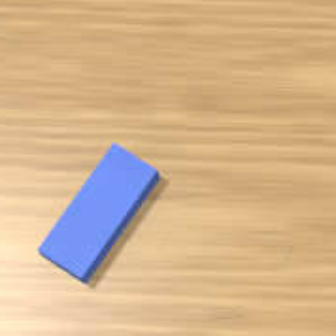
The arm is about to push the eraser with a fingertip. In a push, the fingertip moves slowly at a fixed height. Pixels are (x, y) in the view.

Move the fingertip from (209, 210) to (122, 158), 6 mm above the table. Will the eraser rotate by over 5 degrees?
Yes.
